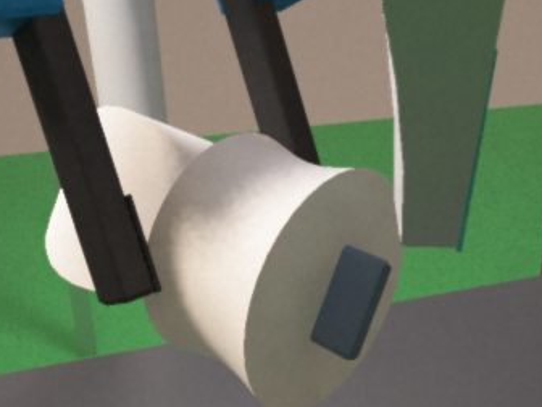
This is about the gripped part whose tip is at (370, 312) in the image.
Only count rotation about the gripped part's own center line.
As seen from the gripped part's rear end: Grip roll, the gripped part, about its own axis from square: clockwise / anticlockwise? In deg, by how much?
27° anticlockwise
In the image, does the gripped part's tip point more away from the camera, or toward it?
toward
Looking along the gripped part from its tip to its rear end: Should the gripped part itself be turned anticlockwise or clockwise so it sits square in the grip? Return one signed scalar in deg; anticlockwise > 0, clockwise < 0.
+27
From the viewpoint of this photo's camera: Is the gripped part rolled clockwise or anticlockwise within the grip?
clockwise
